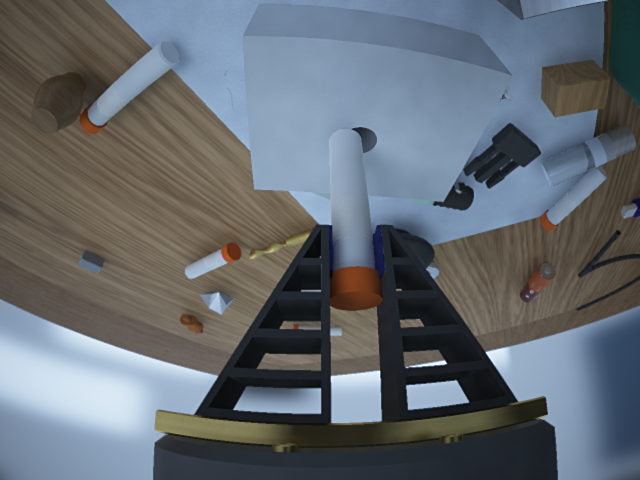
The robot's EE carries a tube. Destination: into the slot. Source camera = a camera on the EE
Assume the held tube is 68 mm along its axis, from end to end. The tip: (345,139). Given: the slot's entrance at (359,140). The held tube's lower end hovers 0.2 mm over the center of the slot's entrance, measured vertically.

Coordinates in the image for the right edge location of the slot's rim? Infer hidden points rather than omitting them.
(377,139)
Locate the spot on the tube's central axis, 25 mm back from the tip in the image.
(348,186)
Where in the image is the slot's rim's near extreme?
(358,127)
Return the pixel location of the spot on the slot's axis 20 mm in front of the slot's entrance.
(363,177)
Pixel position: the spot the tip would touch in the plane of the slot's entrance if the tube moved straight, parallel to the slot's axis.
(345,139)
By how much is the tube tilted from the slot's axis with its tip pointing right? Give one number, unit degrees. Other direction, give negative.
0
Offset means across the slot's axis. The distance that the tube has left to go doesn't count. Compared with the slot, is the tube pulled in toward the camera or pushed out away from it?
Pulled in
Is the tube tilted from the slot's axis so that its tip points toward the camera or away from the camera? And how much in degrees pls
0°
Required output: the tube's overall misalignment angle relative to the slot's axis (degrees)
0
